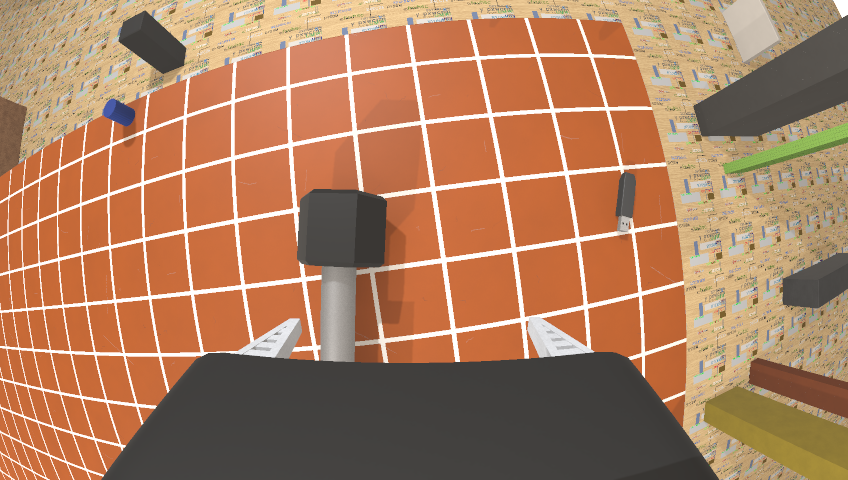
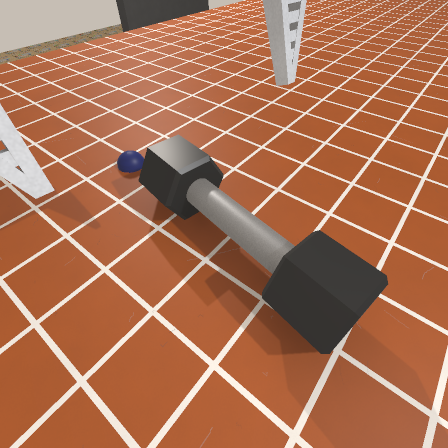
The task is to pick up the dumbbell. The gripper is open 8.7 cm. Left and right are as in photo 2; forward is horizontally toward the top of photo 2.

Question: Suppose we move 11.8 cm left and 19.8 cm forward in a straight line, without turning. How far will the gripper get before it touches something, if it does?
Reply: All the way
